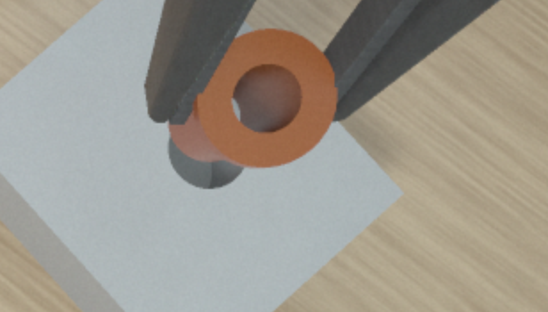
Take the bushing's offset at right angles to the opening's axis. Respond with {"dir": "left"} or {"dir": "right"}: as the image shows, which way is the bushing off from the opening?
{"dir": "left"}

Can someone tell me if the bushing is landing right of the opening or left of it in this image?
It's landing left of it.

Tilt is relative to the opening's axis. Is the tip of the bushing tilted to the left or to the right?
The tip is tilted to the right.

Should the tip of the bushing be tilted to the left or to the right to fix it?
The tip should be tilted to the left.

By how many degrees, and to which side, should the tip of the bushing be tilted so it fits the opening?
4° to the left

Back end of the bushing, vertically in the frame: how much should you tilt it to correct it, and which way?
10°, up

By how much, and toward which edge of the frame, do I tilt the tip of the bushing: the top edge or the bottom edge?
10° toward the bottom edge

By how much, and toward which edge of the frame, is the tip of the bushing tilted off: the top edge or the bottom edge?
10° toward the top edge

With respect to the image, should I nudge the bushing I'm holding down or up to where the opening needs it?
up

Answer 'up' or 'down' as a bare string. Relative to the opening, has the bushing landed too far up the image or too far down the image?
down
